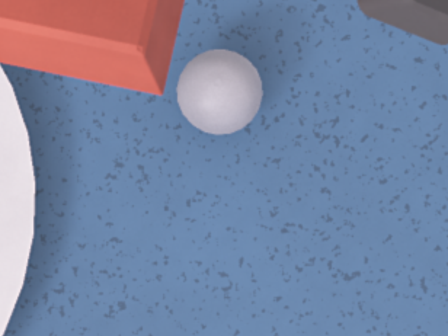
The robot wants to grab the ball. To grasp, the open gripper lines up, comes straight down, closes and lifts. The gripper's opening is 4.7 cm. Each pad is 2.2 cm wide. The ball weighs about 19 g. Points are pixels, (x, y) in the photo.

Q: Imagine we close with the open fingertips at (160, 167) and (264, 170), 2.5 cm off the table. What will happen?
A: The fingers miss it, and close on air.
